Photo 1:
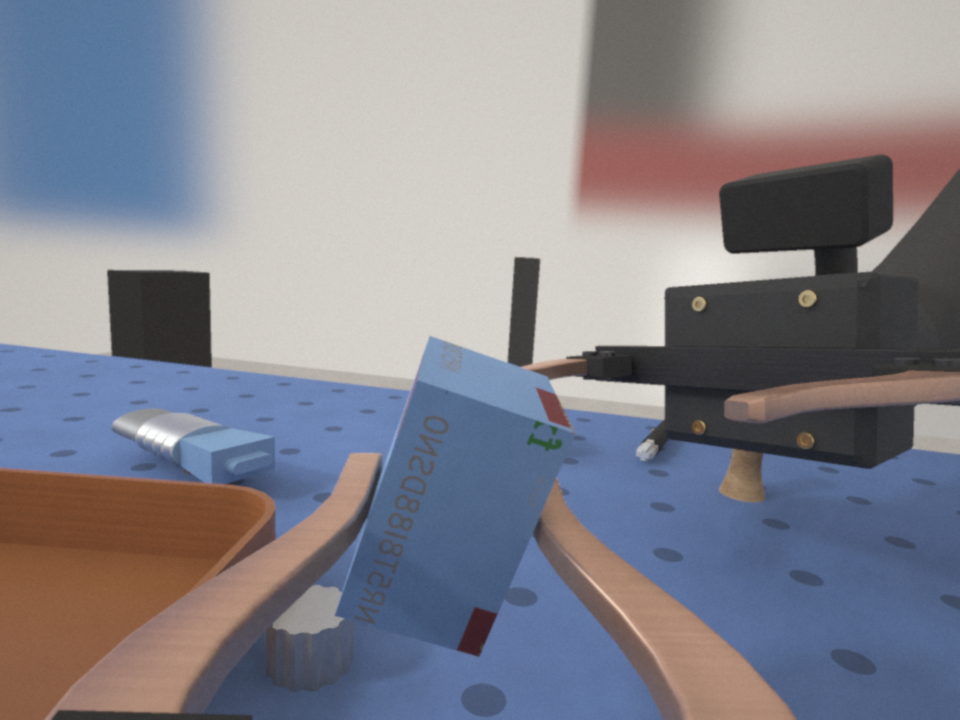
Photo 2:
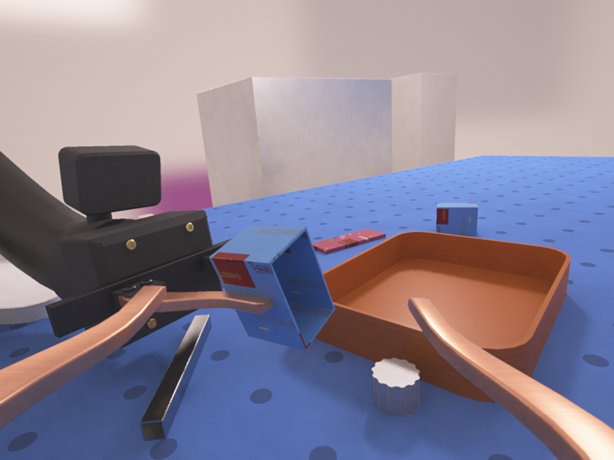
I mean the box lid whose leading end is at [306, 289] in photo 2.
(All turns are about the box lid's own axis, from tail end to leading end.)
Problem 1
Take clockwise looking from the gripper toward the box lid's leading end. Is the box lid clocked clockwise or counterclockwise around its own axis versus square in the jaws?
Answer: Clockwise

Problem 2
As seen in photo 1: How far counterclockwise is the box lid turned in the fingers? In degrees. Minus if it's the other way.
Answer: -17

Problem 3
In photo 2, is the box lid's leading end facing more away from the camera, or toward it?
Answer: Toward
